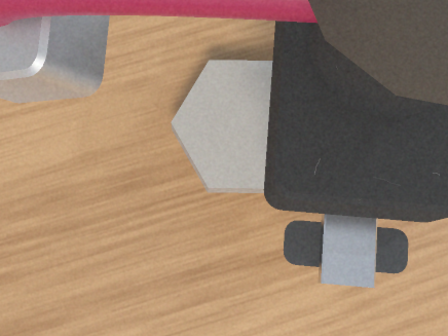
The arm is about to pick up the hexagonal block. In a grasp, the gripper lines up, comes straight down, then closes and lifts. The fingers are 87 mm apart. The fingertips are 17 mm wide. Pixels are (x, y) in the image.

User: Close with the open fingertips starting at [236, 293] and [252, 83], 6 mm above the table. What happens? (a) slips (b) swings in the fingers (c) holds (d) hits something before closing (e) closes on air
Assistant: d
